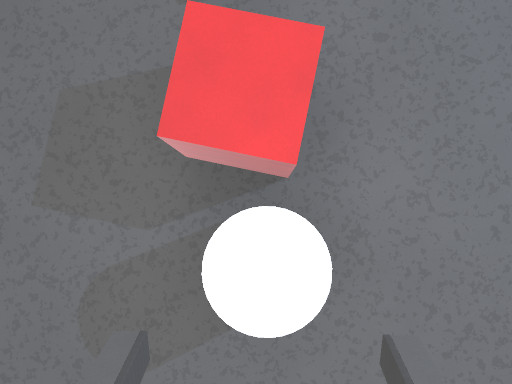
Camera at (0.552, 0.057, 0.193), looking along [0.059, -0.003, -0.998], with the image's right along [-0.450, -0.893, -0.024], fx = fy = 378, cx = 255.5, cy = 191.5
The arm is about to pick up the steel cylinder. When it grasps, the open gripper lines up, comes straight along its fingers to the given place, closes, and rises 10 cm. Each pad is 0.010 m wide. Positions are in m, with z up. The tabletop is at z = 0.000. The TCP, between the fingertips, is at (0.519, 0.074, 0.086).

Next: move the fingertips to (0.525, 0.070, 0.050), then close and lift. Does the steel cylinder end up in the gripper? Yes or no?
No
